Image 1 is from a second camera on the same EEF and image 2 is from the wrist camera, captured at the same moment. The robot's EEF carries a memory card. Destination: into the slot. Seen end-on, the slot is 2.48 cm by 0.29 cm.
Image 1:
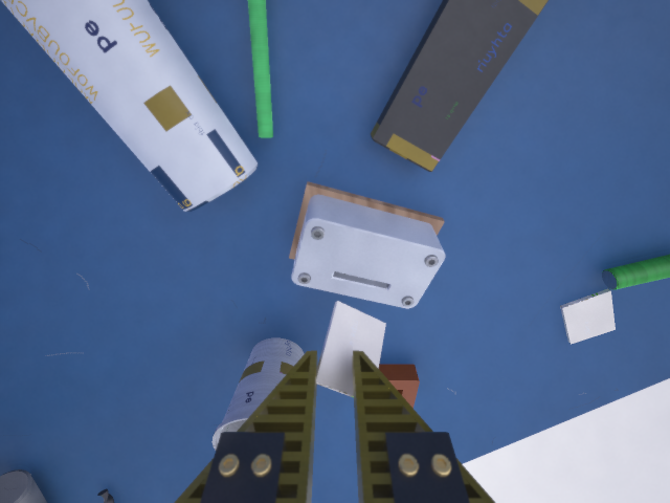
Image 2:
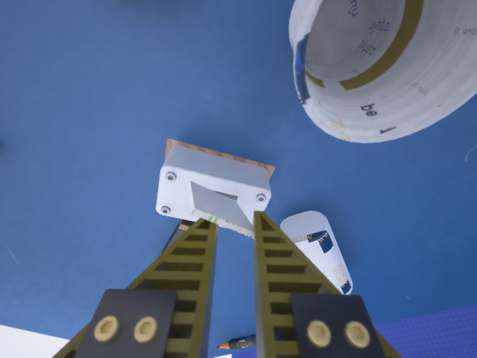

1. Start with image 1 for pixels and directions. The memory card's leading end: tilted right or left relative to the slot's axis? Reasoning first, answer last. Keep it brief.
Leading end at (361, 312)
30 mm back along its center line: (344, 387)
If it were straight, that would be at (366, 378)
The difference has a component of 22.9 px left
At about 2.85 px/mm, that's 22.9 / 2.85 = 8.0 mm
Its back end leans asin(8.0 / 30) = 15° that way, so its leading end points right
=> right
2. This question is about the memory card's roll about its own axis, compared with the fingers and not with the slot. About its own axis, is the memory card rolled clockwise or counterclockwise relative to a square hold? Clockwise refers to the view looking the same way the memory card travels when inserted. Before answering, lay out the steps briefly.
Across its leading end, its midline runs from (336, 301) to (384, 323)
Square in the fingers, that would run from (333, 306) to (389, 319)
So it's rolled about 28° clockwise
=> clockwise
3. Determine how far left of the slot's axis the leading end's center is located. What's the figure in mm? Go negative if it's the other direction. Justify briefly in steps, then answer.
Leading end at (361, 312), slot at (361, 281)
Gap along the axis ≈ 9.9 mm
Pushed straight in, it lands at (360, 296)
Its miss has a component of 2.6 px left
Scale that way ≈ 2.31 px/mm
Offset = 2.6 / 2.31 = 1.1 mm
=> 1.1
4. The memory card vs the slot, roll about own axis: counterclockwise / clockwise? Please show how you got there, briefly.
Across its leading end, its midline runs from (336, 301) to (384, 323)
Matched to the slot, that would run from (334, 303) to (388, 321)
So it's rolled about 15° clockwise
=> clockwise
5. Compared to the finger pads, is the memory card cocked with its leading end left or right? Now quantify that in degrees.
14° right
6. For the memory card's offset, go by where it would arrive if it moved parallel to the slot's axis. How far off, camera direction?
8.6 mm too far from the camera.
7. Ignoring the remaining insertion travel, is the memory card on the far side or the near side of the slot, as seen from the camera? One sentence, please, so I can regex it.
It is on the far side.
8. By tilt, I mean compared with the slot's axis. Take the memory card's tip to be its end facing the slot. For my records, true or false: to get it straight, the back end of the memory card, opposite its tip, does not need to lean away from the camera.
True
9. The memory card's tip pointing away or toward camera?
toward
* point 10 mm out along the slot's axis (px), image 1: (362, 297)
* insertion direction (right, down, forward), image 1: [0.02, -0.58, 0.81]
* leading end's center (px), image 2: (212, 193)
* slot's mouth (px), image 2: (214, 193)
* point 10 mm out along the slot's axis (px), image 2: (213, 207)
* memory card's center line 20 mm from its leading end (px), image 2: (220, 210)
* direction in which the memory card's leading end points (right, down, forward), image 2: [-0.25, -0.26, 0.93]
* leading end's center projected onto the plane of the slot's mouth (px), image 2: (214, 180)
